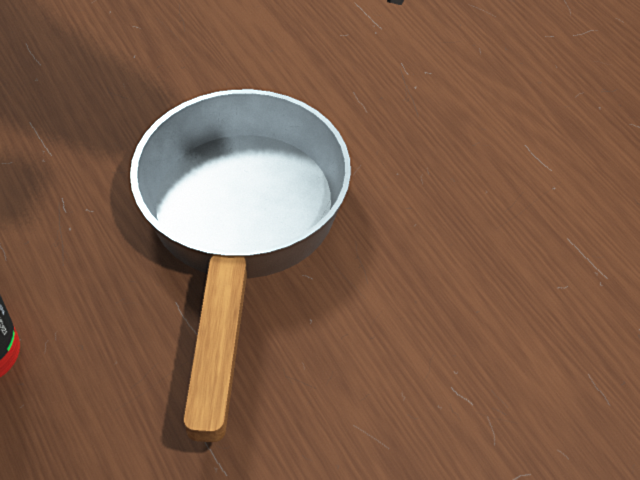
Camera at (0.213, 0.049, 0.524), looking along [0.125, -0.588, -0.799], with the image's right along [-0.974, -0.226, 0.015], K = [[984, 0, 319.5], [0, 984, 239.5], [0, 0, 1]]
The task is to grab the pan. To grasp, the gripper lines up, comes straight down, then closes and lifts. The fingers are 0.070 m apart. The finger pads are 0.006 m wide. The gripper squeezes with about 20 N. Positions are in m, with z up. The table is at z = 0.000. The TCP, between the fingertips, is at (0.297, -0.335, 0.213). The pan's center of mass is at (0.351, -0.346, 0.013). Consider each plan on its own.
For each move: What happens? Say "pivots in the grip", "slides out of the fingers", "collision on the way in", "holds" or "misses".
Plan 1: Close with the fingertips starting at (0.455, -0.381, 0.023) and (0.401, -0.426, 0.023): misses
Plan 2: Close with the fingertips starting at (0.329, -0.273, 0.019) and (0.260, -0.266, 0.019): collision on the way in
